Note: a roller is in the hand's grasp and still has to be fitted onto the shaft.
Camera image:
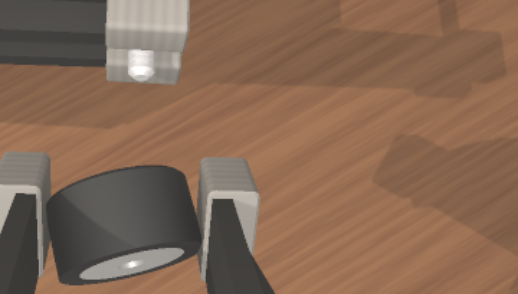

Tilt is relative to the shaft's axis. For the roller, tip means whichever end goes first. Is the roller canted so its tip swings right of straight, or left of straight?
Left
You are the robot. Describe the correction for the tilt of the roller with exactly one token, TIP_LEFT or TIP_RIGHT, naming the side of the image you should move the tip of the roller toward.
TIP_RIGHT
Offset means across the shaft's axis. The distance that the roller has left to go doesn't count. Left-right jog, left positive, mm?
-4.7 mm
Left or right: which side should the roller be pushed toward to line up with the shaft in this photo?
right
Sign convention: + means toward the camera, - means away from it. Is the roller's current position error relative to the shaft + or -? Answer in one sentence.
The error is -.
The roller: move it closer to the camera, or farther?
Closer
